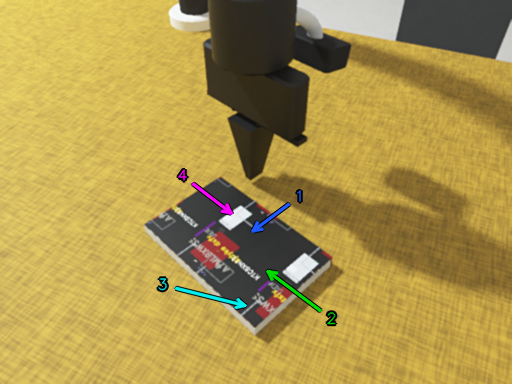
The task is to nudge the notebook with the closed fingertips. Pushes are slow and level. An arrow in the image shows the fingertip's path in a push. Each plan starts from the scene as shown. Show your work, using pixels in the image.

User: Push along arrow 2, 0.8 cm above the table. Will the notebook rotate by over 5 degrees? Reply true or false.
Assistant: Center of mass: (235, 244)
Path: (320, 310) to (267, 271)
Looking along the push, its line passes 0.3 cm left of the center of mass.
That leaves almost no lever to turn it.
Answer: false

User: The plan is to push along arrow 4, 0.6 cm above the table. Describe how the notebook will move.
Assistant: Center of mass: (235, 244)
Path: (193, 184) to (230, 212)
Looking along the push, its line passes 2.4 cm left of the center of mass.
Pushing on the left turns it clockwise.
Answer: It slides, and turns clockwise by about 5° (seen from above).
